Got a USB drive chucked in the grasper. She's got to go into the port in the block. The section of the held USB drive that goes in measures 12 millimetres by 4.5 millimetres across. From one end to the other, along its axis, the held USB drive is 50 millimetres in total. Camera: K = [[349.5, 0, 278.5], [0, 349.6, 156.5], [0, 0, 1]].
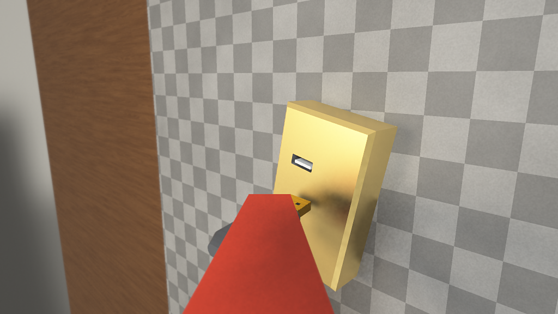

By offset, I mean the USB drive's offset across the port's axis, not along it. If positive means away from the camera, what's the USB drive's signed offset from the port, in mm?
+6 mm
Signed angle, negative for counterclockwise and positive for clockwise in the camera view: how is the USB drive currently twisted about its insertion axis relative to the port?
-5°
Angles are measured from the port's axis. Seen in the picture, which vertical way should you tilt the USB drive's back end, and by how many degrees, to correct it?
Up, 8°
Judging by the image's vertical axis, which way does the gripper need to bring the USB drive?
Up
